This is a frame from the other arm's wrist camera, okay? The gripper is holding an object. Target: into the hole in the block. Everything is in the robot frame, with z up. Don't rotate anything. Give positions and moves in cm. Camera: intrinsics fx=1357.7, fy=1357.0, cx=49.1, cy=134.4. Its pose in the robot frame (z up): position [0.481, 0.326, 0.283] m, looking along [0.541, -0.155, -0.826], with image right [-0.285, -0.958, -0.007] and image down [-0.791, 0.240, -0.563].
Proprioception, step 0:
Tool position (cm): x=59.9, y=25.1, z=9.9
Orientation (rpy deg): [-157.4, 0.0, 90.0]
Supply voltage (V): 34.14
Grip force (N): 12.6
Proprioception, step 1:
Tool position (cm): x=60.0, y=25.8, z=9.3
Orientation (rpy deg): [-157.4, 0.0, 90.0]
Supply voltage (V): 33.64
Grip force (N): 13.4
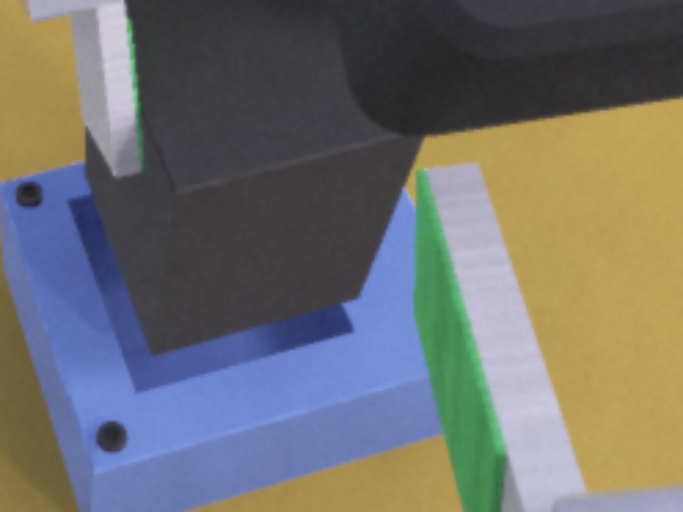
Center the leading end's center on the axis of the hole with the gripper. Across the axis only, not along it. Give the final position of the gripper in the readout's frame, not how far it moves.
x=60.0, y=25.9, z=9.3
